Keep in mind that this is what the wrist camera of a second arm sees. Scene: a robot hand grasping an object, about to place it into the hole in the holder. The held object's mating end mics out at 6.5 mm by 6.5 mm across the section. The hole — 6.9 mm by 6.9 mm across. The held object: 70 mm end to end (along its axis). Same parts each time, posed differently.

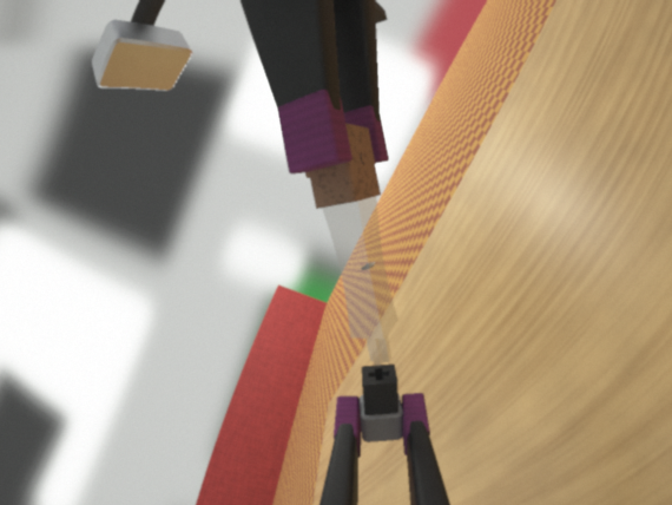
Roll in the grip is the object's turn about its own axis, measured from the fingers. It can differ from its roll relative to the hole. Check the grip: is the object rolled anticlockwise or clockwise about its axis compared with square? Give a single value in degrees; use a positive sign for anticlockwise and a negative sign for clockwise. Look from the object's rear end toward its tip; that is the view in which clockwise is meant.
0
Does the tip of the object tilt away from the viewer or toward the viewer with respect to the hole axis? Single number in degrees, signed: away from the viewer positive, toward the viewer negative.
0
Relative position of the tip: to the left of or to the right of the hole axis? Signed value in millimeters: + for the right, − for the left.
+0.9
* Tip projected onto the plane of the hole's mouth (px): (381, 370)

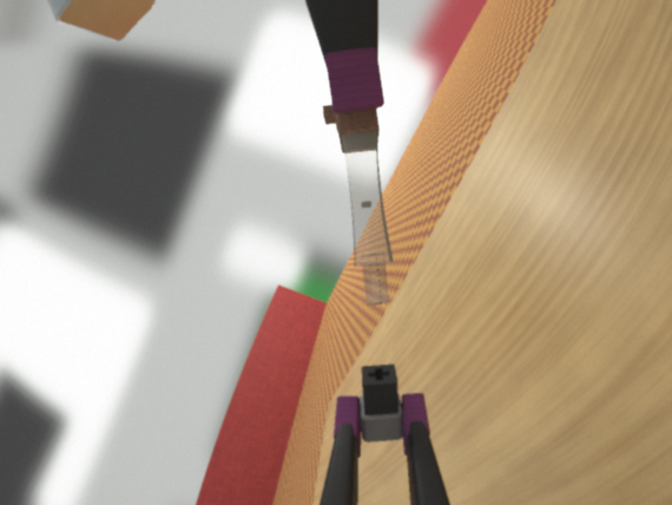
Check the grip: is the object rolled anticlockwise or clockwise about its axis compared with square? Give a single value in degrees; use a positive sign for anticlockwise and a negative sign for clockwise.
0
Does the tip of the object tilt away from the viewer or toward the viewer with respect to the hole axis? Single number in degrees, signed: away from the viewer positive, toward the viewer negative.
-16
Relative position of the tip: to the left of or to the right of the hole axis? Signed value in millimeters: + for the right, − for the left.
+0.7
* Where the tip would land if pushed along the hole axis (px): (381, 371)

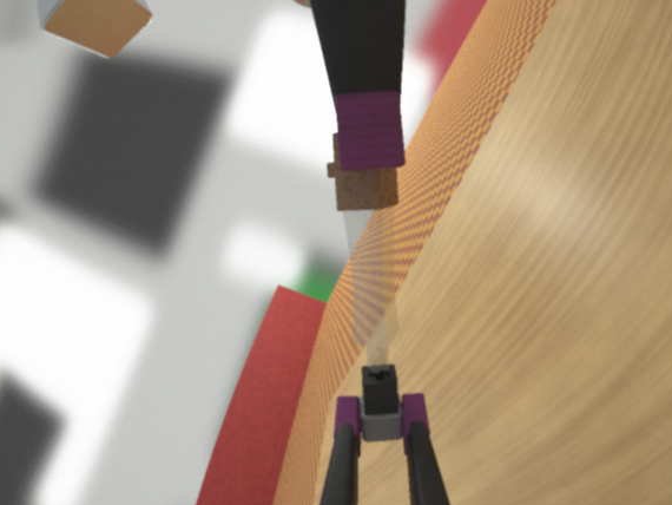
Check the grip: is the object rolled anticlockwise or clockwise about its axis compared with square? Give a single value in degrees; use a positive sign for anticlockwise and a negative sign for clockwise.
-21
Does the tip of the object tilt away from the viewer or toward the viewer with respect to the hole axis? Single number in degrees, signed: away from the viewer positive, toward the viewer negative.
0
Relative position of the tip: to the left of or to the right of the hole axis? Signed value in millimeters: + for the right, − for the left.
0.0
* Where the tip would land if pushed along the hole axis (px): (378, 371)

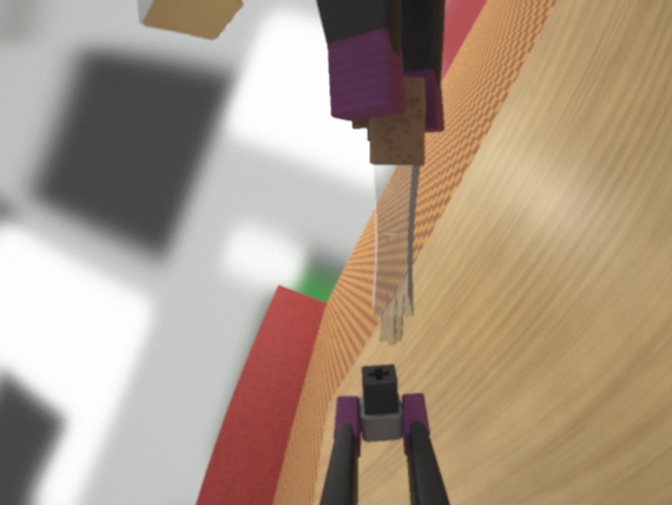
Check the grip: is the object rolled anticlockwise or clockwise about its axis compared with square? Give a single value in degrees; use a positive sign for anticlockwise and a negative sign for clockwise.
+30
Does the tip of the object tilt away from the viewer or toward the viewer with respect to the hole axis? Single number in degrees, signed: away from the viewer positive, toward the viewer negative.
+5
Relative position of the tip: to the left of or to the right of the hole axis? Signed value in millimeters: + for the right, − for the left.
+4.0
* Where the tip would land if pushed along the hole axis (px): (391, 375)
